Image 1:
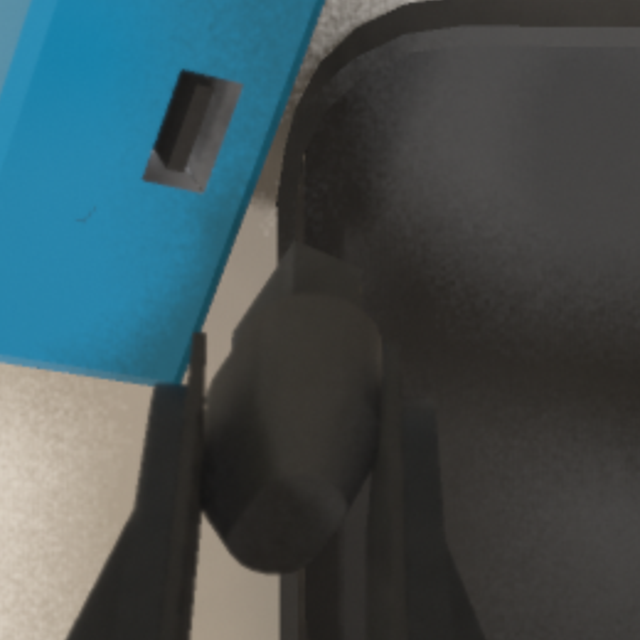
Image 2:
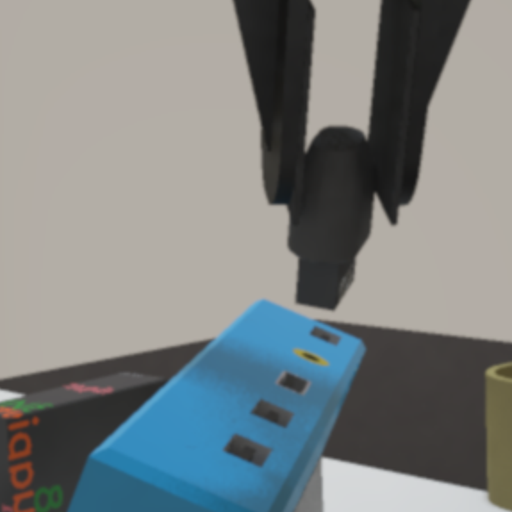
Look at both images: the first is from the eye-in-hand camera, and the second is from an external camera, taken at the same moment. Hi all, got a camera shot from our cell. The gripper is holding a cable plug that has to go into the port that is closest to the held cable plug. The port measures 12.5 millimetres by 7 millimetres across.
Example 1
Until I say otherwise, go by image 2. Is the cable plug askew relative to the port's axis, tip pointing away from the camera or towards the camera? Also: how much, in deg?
17° away
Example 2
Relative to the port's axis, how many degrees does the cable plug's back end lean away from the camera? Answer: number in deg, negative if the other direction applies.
-17
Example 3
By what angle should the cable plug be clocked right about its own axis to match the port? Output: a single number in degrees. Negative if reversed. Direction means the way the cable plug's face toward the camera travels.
5
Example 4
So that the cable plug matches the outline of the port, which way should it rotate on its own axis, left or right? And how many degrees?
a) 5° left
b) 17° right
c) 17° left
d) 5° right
d
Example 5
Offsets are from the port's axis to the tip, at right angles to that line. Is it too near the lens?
Yes
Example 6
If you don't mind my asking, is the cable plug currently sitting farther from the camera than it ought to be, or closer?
closer
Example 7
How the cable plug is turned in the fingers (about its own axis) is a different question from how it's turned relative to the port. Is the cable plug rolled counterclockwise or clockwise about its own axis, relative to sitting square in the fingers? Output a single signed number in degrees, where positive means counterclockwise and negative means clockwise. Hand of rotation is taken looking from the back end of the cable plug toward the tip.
-25
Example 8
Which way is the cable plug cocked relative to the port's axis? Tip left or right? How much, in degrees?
16° right
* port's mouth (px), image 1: (192, 132)
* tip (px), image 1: (295, 299)
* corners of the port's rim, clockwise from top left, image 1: (180, 68), (244, 83), (203, 193), (141, 180)
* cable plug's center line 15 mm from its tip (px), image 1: (290, 420)
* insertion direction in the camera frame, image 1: [-0.32, -0.37, 0.87]
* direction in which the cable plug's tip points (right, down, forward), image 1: [0.03, -0.56, 0.83]
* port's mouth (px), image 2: (247, 449)
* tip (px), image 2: (324, 292)
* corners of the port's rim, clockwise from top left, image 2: (234, 432), (272, 449), (261, 467), (221, 450)
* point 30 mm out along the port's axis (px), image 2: (316, 285)
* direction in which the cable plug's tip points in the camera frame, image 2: [-0.05, 0.88, 0.47]
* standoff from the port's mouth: 29.9 mm
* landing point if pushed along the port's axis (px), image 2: (255, 458)
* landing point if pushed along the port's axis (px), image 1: (200, 161)
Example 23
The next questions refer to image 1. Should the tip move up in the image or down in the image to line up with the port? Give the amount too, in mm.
3.4 mm up
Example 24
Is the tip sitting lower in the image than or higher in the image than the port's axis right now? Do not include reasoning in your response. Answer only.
lower
